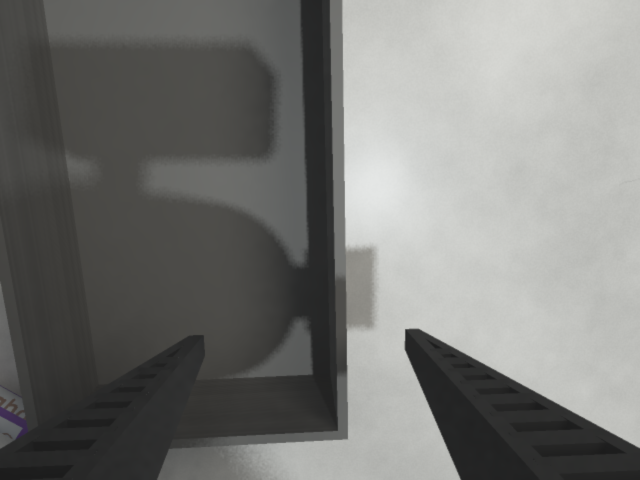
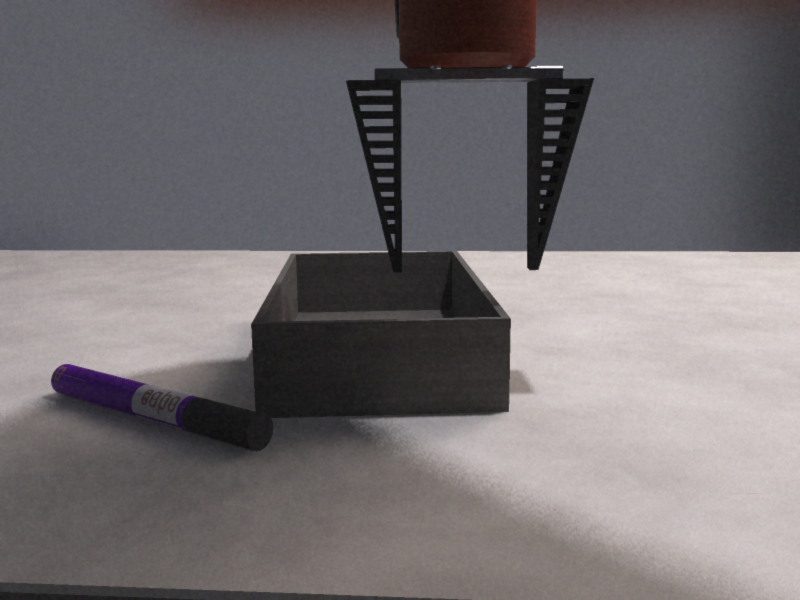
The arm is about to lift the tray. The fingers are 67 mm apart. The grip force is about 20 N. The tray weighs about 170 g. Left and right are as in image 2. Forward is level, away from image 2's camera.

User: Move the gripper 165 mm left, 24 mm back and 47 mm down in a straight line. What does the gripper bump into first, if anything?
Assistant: The tray
